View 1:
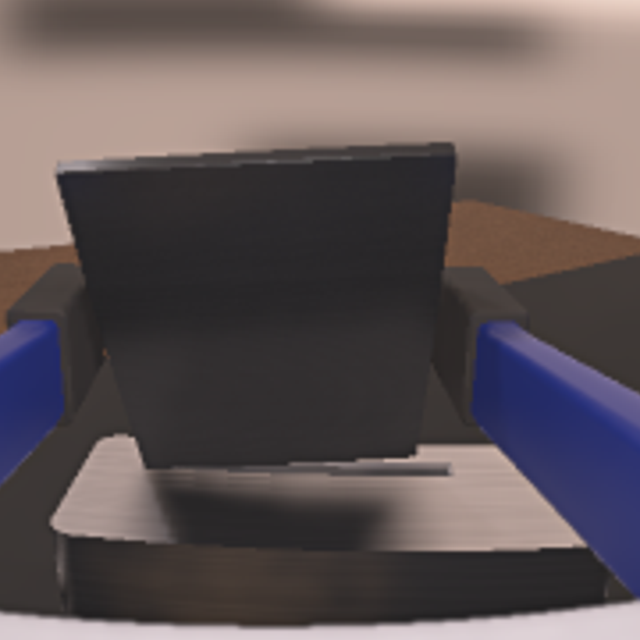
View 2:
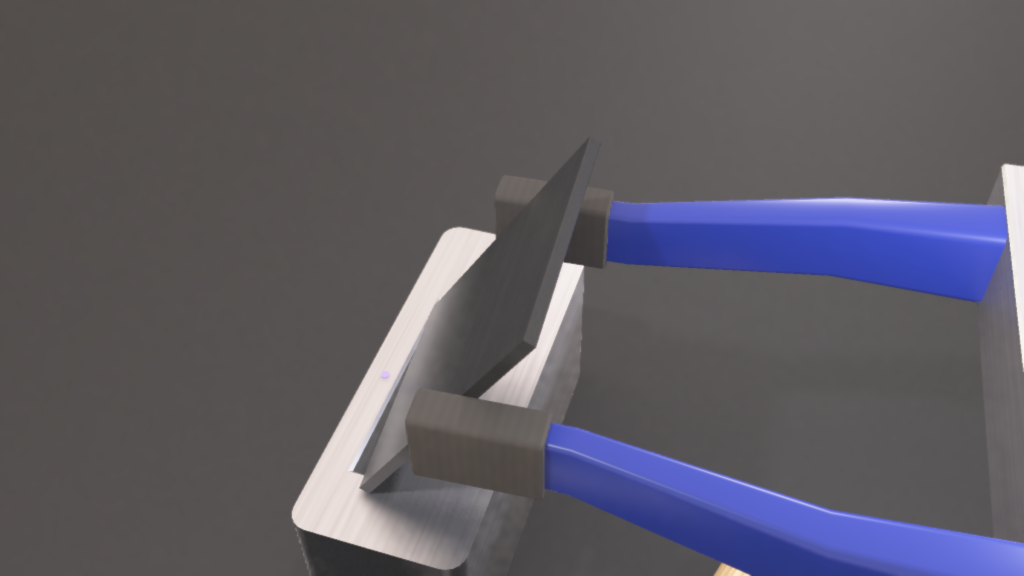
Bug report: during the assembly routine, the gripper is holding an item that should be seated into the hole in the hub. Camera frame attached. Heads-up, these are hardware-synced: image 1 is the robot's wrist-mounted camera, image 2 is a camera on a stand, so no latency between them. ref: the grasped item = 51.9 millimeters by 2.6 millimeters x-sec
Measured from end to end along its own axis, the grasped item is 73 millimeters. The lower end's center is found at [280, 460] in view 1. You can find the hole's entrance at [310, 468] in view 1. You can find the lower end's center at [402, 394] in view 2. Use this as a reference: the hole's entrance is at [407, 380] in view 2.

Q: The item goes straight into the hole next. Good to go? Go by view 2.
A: Not yet. Swing the item's back end 27° left and 17° away from the camera, pivoting on its lower end. Roll it 4° clockwise, as seen from its back end. Move the item 2 mm right and 6 mm away from the camera. Then push it straight in.
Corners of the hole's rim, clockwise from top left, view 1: [174, 456], [447, 464], [450, 474], [170, 467]
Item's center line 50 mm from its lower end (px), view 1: [264, 281]
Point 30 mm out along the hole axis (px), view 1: [313, 321]
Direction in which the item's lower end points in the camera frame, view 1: [0.04, 0.75, 0.66]
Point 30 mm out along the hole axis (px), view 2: [395, 291]
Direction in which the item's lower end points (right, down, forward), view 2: [-0.48, 0.47, 0.74]
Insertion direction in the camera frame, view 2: [0.02, 0.70, 0.71]
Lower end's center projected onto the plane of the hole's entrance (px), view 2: [403, 400]
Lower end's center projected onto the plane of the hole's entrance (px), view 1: [279, 470]
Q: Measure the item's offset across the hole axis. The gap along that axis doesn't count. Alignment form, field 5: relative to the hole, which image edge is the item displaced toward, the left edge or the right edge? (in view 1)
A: Left edge
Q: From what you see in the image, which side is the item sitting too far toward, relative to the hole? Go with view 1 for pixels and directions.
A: The left
